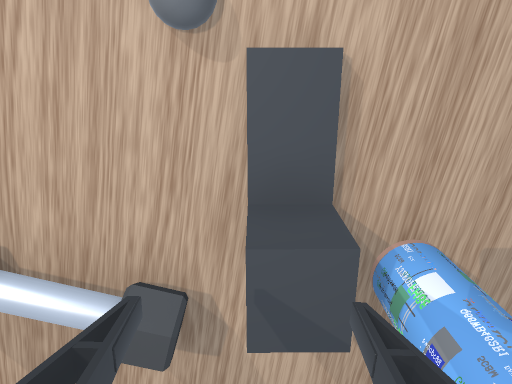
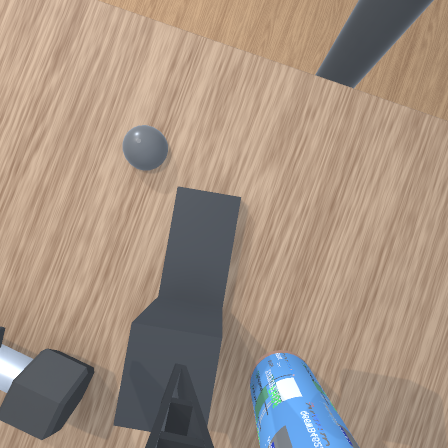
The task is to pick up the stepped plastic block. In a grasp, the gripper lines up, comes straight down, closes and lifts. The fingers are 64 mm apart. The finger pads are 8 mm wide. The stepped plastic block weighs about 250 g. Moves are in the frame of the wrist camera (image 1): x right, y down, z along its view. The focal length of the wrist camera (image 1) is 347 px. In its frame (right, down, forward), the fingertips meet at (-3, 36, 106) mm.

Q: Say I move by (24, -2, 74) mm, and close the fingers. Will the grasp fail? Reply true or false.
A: false

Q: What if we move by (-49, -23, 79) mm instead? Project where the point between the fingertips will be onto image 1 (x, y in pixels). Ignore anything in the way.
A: (158, 216)

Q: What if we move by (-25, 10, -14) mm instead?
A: (150, 364)
